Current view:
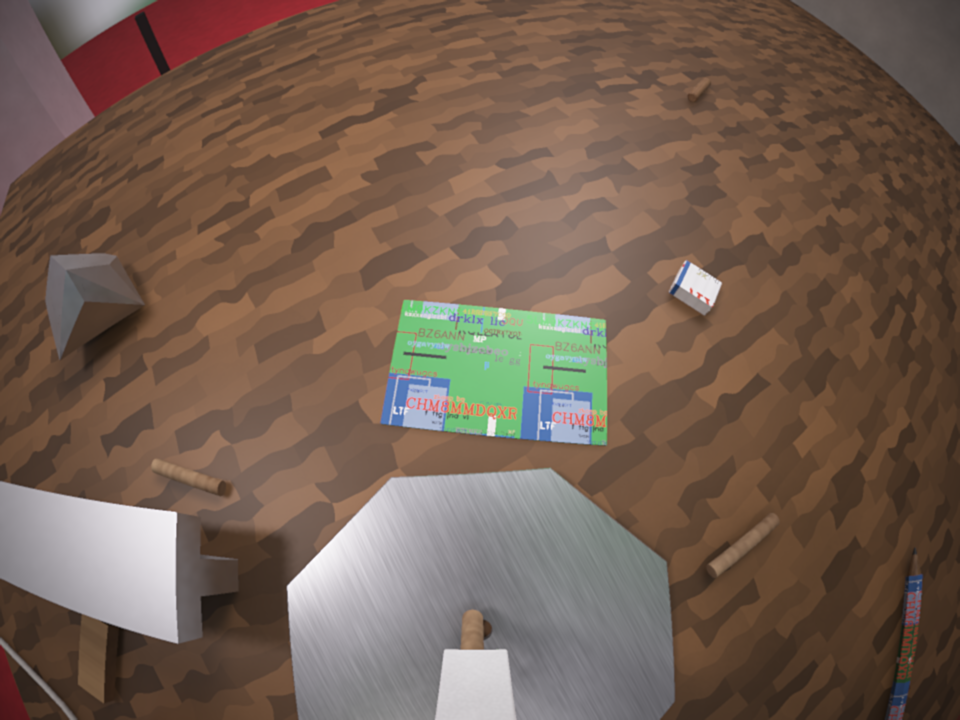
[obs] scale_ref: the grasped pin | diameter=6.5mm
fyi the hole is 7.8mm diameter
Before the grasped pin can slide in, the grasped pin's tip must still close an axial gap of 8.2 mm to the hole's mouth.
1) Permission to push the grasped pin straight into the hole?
Not yet. Swing the grasped pin's tail end 22° up in the image, pivoting on its tip. Shift the grasped pin 2.7 mm right and 5.7 mm down in the image. Then push it straight in.
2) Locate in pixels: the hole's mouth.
(480, 630)
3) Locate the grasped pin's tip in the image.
(472, 618)
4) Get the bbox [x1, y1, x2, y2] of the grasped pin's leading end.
[462, 609, 483, 626]
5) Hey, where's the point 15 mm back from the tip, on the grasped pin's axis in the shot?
(472, 644)
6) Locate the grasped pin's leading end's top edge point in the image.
(472, 609)
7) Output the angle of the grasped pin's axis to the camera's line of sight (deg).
32°
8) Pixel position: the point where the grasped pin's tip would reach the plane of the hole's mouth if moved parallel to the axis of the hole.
(472, 613)
